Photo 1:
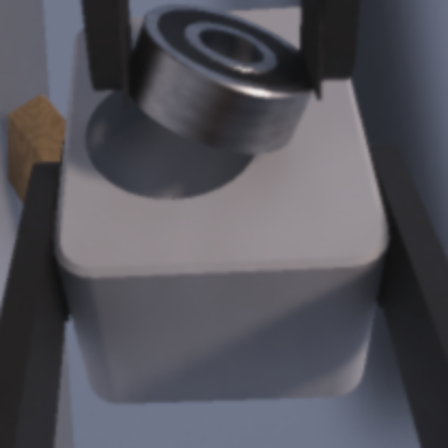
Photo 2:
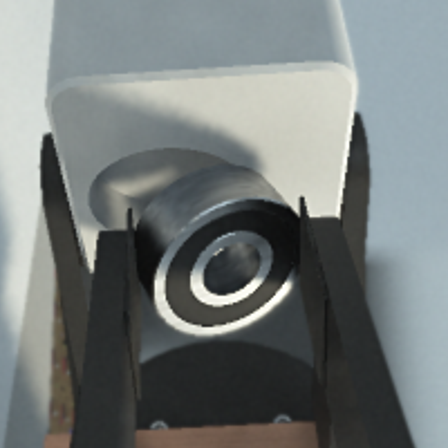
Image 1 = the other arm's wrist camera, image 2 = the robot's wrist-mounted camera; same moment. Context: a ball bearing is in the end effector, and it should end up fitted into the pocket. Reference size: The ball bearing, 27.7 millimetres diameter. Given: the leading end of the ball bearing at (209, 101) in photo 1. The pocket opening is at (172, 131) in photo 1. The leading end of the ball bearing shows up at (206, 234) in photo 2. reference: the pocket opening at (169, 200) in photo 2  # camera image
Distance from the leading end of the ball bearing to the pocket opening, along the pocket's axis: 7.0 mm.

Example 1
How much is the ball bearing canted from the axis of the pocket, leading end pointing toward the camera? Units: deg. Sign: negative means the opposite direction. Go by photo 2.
-17

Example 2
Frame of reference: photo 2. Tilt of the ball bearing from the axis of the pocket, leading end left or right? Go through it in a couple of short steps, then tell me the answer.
Leading end at (206, 234)
10 mm back along its center line: (232, 269)
If it were straight, that would be at (210, 285)
The difference has a component of 22.3 px right
At about 6.15 px/mm, that's 22.3 / 6.15 = 3.6 mm
Its tail end leans asin(3.6 / 10) = 21° that way, so its leading end points left
So: Left

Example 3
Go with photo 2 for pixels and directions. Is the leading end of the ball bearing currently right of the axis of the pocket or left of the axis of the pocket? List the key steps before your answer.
Leading end at (206, 234), pocket at (169, 200)
Gap along the axis ≈ 7.0 mm
Pushed straight in, it lands at (204, 200)
Its miss has a component of 35.1 px right
Scale that way ≈ 5.69 px/mm
Offset = 35.1 / 5.69 = 6.2 mm
So: Right

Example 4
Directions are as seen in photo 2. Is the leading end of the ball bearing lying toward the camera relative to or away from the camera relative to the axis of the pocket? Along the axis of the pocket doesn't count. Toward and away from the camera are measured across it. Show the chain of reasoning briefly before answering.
Photo 2: leading end at (206, 234), pocket at (169, 200)
Photo 1: leading end at (209, 101), pocket at (172, 131)
Let g be the gap along the axis, d the offset away from photo 2's camera, and s the offset to the right in photo 2
s ≈ 6.2 mm
In photo 2 it looks 6.0 mm out along the axis: 0.81 g + 0.59 d - 0.01 s = 6.0
In photo 1 it looks 4.1 mm out along the axis: 0.69 g - 0.72 d - 0.04 s = 4.1
Solving: g = 7.0 mm, d = 0.7 mm
So: Away
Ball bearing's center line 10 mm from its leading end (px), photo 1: (231, 45)
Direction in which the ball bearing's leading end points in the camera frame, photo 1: [-0.30, 0.85, 0.44]
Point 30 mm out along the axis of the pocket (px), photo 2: (174, 357)
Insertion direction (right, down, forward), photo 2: [-0.02, -0.76, 0.65]
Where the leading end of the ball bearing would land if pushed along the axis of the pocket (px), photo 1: (210, 133)
